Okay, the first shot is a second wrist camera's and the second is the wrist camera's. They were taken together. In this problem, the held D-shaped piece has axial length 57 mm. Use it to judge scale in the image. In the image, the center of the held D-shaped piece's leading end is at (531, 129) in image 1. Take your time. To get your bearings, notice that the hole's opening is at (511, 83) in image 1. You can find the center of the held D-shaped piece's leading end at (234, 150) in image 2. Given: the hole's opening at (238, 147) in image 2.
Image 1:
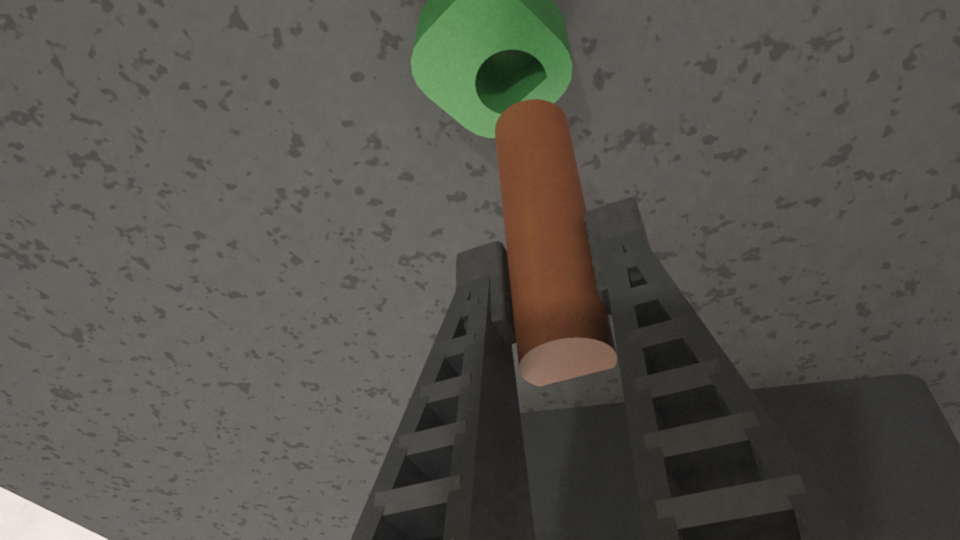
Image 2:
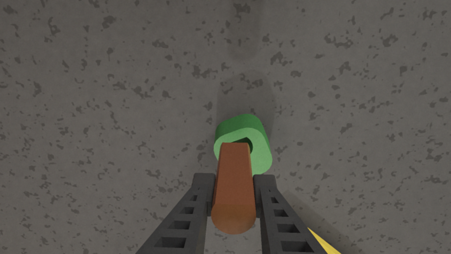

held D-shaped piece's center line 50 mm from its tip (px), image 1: (561, 325)
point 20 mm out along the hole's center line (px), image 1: (512, 133)
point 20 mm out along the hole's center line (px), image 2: (239, 167)
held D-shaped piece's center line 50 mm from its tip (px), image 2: (233, 203)
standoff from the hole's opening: 12.2 mm
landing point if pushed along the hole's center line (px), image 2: (234, 139)
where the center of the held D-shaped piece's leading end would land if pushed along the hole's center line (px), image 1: (529, 99)
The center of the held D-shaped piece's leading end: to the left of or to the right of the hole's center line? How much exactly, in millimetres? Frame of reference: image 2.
left, 2.1 mm
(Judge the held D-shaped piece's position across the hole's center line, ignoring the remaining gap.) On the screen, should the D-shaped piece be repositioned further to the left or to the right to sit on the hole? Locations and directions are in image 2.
It should be repositioned further to the right.
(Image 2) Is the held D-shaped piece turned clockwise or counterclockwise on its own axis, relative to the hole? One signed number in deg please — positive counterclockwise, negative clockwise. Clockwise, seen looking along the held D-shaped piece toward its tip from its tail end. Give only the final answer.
-22
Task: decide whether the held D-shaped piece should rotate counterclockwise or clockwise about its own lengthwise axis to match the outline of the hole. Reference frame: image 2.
counterclockwise
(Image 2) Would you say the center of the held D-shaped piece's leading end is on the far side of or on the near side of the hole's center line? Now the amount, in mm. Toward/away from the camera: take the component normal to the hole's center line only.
near side, 5.3 mm
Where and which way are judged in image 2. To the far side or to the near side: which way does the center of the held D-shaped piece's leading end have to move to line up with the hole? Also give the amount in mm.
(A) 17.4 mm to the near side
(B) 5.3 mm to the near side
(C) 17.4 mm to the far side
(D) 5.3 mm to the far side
D
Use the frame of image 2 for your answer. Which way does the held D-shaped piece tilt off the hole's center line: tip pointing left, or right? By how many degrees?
right, 1 degree
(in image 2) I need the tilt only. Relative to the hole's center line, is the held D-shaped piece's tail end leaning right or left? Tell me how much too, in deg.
left, 1 degree
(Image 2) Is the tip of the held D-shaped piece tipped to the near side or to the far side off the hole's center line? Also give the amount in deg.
far side, 8 degrees
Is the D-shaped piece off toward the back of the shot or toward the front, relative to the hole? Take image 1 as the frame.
Toward the back
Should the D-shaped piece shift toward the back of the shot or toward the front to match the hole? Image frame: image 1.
Toward the front
